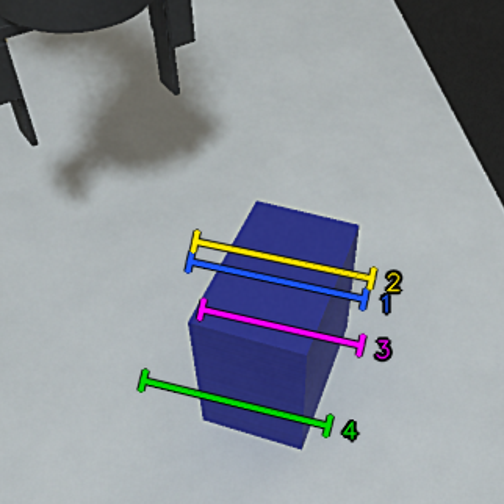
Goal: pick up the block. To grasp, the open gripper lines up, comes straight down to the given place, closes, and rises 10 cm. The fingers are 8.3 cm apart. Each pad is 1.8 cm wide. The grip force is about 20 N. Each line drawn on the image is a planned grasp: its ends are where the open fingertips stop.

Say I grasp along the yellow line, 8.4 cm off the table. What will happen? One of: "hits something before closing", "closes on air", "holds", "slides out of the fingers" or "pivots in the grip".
closes on air
